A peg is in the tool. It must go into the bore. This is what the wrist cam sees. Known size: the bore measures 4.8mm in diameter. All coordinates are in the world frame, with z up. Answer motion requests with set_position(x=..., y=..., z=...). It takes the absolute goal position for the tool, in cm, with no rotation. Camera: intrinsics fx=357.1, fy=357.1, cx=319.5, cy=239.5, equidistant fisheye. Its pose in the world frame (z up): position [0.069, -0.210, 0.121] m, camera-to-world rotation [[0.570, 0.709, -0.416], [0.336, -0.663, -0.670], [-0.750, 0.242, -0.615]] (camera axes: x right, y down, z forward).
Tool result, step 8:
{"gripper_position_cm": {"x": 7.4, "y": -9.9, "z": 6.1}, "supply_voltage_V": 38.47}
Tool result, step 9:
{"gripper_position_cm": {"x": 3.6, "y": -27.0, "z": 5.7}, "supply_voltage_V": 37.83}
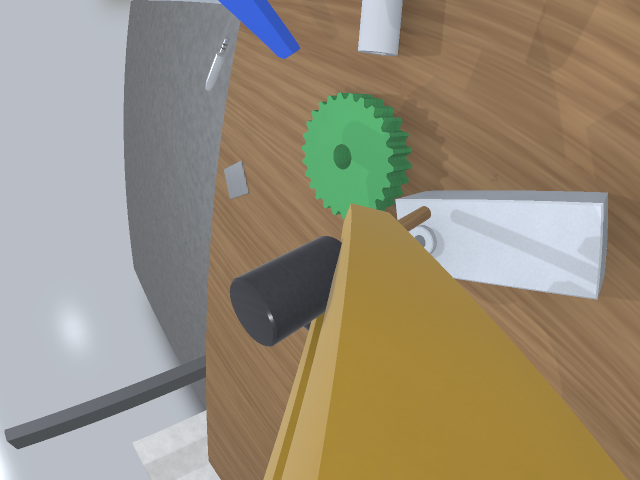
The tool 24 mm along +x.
set_position(x=6.0, y=-27.0, z=5.7)
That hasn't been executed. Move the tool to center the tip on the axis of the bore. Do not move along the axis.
set_position(x=3.9, y=-28.1, z=5.7)
